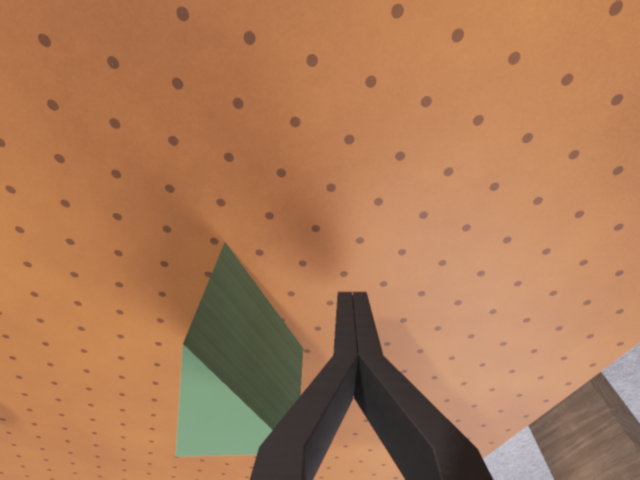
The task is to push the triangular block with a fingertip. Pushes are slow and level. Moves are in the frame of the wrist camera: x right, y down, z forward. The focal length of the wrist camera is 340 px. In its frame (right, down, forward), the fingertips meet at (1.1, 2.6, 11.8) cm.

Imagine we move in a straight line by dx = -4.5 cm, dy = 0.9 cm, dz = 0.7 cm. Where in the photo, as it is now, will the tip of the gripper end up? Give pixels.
(226, 335)

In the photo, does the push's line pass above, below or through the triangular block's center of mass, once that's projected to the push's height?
Above it

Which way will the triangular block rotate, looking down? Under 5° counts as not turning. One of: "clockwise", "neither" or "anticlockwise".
anticlockwise
